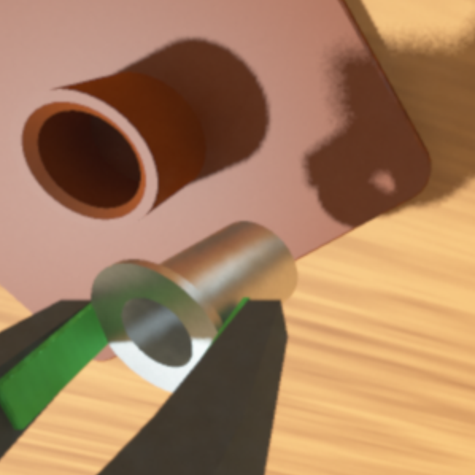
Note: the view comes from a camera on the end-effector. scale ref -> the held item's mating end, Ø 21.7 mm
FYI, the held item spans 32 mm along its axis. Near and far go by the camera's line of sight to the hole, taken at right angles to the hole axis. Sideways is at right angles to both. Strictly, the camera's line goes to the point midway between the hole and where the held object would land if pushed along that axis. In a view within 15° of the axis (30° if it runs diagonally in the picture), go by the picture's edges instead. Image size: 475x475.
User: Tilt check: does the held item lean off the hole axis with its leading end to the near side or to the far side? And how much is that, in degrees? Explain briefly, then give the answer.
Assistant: Leading end at (257, 264)
30 mm back along its center line: (166, 327)
If it were straight, that would be at (208, 331)
The difference has a component of 30.3 px to the far side
At about 4.29 px/mm, that's 30.3 / 4.29 = 7.1 mm
Its rear end leans asin(7.1 / 30) = 14° that way, so its leading end points to the near side
Final answer: 14° to the near side

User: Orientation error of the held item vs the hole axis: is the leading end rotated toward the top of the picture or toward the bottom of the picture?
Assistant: Down

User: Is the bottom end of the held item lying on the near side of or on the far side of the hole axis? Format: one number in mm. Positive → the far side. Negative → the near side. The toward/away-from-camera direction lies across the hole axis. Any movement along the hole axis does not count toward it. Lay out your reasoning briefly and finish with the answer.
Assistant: Leading end at (257, 264), hole at (85, 164)
Gap along the axis ≈ 3.3 mm
Pushed straight in, it lands at (261, 258)
Its miss has a component of 58.5 px to the near side
Scale that way ≈ 3.7 px/mm
Offset = 58.5 / 3.7 = 15.8 mm
Final answer: -15.8

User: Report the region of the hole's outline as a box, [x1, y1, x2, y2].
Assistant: [31, 111, 136, 211]

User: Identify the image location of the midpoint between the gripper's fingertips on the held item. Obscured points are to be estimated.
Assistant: (179, 315)

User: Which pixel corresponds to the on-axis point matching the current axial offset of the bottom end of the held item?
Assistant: (76, 168)

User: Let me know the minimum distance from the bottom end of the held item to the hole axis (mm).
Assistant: 41.5
